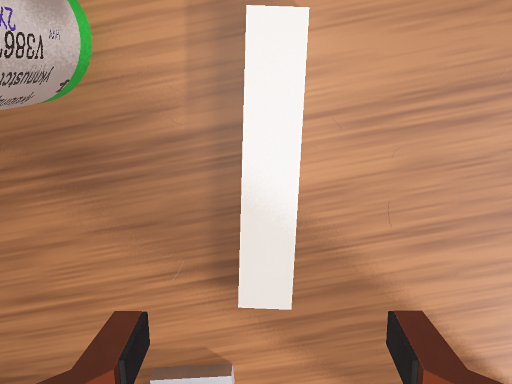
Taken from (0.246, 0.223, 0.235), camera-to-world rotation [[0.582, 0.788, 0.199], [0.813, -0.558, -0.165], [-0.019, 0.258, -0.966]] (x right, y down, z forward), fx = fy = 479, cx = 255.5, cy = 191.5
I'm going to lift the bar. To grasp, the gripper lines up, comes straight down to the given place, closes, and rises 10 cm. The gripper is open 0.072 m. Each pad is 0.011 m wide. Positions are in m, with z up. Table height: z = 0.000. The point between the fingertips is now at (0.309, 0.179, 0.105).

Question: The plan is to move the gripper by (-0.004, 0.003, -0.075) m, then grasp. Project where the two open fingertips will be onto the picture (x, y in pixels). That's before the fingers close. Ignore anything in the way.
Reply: (186, 229) and (346, 228)

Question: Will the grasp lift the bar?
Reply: No

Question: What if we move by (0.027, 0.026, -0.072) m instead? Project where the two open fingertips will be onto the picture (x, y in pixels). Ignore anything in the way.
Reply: (267, 256) and (428, 256)
